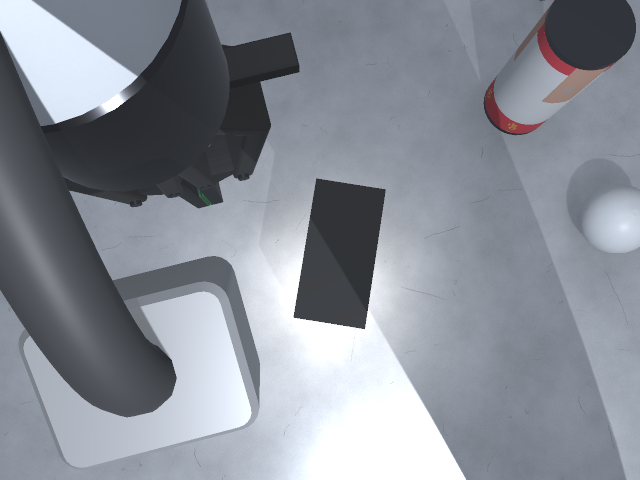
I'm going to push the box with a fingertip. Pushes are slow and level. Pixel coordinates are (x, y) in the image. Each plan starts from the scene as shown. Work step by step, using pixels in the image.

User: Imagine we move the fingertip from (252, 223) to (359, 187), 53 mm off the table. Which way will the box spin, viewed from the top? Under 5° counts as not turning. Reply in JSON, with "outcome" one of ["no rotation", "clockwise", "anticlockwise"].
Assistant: Center of mass: (337, 258)
Looking along the push, its line passes 42 mm left of the center of mass.
Pushing on the left turns it clockwise.
Answer: {"outcome": "clockwise"}

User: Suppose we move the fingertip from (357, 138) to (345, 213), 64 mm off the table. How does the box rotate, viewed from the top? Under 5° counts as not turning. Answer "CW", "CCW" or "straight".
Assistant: Center of mass: (337, 258)
The line of the push goes through the center of mass.
That leaves almost no lever to turn it.
Answer: straight
